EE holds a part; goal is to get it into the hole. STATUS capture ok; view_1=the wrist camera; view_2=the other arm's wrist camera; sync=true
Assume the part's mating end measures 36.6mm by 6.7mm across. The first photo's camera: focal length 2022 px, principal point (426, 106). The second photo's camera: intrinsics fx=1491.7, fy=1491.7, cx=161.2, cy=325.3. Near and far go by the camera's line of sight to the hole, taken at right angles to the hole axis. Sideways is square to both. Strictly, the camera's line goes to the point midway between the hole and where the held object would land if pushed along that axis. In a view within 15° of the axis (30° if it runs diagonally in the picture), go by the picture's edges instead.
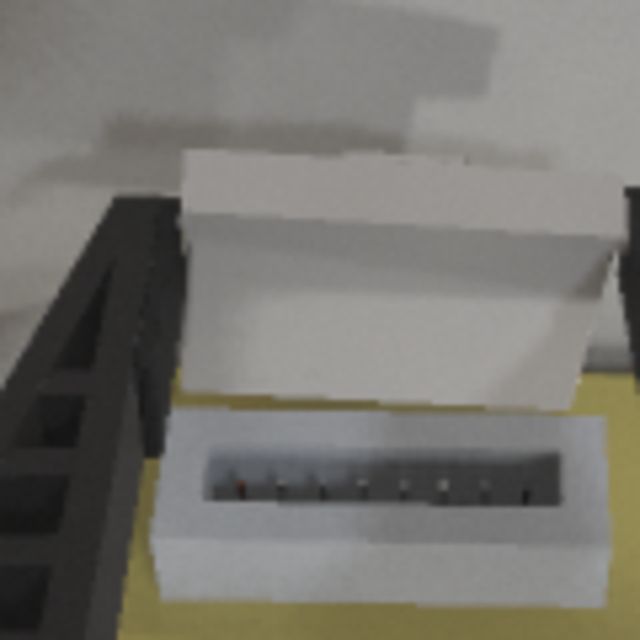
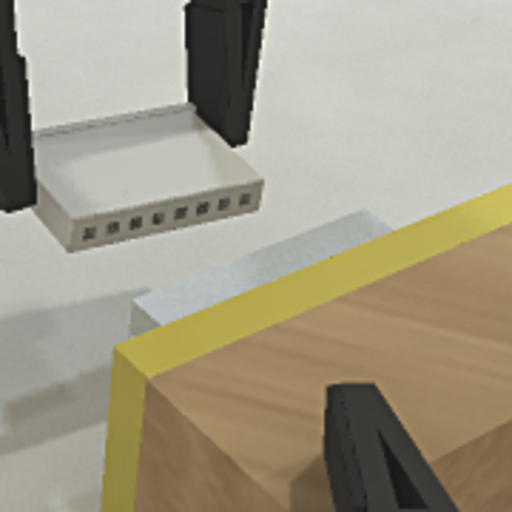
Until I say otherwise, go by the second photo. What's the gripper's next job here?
Tilt the part's back end 5 degrees toward the bottom of the picture and 4 degrees nearer to the camera, pivoting on its leading end. Roll it 3 degrees clockwise, as seen from its back end. Move the part 1.7 mm toward the bottom of the picture and 1.9 mm further from the camera. Then slide it straight in.
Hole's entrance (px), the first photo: (383, 475)
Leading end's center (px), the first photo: (377, 374)
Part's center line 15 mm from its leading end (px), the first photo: (393, 273)
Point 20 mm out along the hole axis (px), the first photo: (379, 354)
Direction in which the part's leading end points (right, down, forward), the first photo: [-0.12, 0.69, 0.71]
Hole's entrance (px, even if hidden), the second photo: (248, 293)
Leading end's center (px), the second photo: (169, 215)
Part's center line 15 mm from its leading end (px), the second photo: (124, 168)
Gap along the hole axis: 20.3 mm
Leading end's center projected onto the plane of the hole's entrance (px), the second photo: (249, 280)
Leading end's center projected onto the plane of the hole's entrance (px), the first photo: (381, 496)
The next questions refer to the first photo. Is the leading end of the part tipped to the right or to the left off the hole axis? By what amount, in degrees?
Left, 7 degrees
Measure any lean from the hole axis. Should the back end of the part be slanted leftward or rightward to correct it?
It should be slanted leftward.
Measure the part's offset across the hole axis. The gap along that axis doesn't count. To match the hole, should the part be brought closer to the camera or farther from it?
Farther
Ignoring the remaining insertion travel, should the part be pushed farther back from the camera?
Yes.
